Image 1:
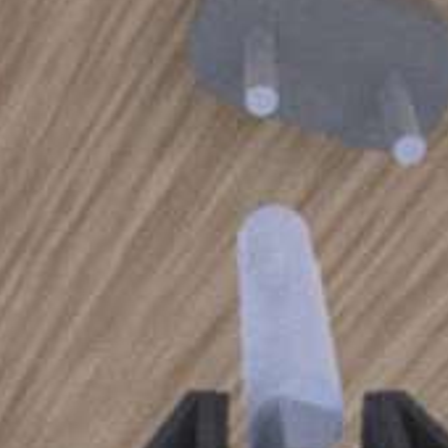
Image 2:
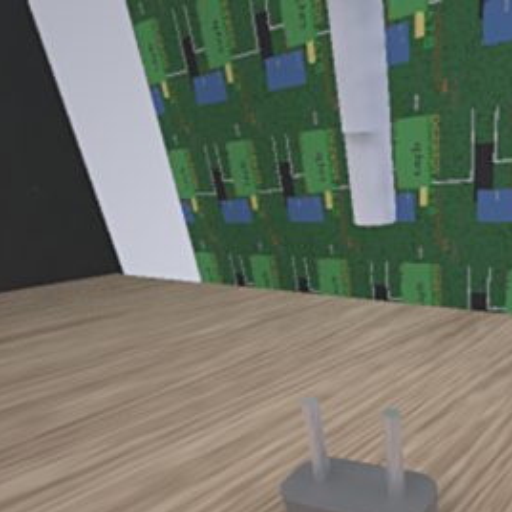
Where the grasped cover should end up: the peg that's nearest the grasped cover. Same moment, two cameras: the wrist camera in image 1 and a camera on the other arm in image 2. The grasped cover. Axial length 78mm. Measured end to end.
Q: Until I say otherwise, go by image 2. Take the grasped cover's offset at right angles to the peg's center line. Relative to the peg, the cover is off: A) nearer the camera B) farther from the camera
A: A
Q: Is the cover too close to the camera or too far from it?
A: Too close
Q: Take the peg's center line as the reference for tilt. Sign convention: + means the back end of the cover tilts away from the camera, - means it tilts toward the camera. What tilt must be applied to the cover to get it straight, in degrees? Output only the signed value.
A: +6
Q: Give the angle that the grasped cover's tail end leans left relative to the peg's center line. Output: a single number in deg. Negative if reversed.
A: 1
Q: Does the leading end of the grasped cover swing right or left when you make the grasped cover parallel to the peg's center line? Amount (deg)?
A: 1° left
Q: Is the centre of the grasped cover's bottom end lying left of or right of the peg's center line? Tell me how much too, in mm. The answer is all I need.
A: 0.5 mm left
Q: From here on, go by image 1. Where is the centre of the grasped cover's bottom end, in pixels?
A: (273, 238)
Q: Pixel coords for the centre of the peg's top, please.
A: (261, 101)
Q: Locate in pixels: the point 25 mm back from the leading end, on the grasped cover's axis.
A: (281, 315)
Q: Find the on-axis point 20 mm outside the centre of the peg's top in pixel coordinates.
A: (264, 145)
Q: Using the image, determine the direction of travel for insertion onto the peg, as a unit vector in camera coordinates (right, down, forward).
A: [0.02, -0.57, 0.82]
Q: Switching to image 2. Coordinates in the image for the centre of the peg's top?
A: (390, 413)
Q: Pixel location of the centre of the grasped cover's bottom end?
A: (375, 221)
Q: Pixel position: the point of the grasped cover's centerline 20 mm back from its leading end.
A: (366, 128)
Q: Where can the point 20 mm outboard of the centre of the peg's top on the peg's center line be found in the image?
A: (386, 355)
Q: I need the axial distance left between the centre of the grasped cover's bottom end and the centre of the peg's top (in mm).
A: 57.0
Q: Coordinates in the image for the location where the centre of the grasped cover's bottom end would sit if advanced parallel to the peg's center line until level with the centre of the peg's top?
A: (389, 416)
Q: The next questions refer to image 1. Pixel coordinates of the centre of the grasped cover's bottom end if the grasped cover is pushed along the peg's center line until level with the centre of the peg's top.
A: (263, 90)
